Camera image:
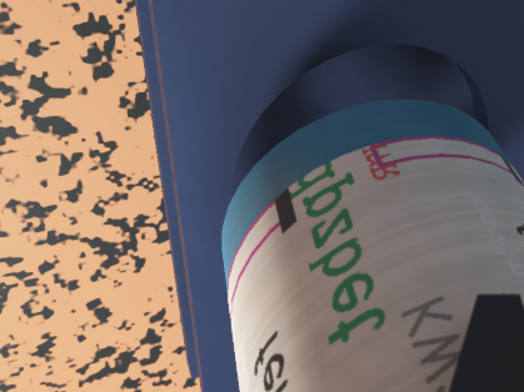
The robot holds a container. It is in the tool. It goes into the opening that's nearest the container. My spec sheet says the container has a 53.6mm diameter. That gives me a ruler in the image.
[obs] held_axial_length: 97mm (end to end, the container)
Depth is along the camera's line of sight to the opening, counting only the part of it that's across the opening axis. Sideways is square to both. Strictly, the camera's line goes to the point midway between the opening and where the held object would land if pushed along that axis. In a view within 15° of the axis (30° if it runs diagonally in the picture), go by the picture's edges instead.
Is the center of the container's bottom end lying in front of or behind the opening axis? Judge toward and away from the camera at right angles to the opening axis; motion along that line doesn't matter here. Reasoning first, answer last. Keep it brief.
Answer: Leading end at (372, 211), opening at (373, 170)
Gap along the axis ≈ 12.7 mm
Pushed straight in, it lands at (347, 177)
Its miss has a component of 10.1 px toward the viewer
Scale that way ≈ 3.69 px/mm
Offset = 10.1 / 3.69 = 2.7 mm
Answer: in front
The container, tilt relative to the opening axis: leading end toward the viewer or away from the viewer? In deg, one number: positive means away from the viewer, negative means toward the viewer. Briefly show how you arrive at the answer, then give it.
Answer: If it were straight, the container would be seen about 44° from end-on
It's seen about 46° from end-on
Its rear end leans 46 - 44 = 2° away from the viewer, so its leading end points toward the viewer
Answer: -2
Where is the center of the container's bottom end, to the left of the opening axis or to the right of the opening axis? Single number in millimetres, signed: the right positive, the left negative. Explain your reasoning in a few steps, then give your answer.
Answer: Leading end at (372, 211), opening at (373, 170)
Gap along the axis ≈ 12.7 mm
Pushed straight in, it lands at (347, 177)
Its miss has a component of 24.5 px to the left
Scale that way ≈ 4.99 px/mm
Offset = 24.5 / 4.99 = 4.9 mm
Answer: -4.9
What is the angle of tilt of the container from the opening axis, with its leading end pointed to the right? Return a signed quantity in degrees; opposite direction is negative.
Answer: 10
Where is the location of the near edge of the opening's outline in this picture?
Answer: (303, 74)
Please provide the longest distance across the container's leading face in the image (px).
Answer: 270
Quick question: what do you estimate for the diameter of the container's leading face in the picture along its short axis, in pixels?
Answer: 185
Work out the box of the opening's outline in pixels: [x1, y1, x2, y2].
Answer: [231, 44, 488, 282]
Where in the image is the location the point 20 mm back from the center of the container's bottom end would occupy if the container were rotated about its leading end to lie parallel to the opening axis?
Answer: (421, 279)
